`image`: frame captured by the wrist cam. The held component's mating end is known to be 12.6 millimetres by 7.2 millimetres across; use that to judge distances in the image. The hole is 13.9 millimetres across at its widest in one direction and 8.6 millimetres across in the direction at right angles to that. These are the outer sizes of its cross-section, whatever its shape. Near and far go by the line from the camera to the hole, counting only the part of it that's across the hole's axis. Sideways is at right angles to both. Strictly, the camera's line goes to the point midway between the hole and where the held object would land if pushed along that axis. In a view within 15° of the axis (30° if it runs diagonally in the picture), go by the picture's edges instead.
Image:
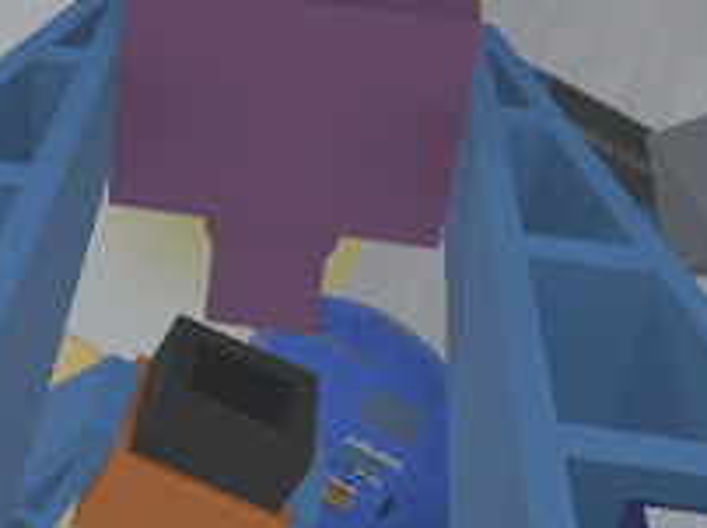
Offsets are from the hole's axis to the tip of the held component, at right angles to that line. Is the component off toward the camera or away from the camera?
toward the camera
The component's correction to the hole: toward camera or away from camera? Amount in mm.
Away from camera, 7.4 mm.
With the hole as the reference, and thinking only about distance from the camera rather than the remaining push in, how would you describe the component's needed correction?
Further from the camera
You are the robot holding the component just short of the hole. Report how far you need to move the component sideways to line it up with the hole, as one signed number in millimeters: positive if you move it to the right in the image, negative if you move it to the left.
+3.3 mm
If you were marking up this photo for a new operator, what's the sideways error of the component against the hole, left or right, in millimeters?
Left, 3.3 mm
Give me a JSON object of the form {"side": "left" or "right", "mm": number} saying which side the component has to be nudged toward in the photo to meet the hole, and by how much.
{"side": "right", "mm": 3.3}
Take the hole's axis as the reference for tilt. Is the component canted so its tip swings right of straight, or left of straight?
Right
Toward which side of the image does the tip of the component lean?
Right
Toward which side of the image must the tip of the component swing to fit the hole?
Left
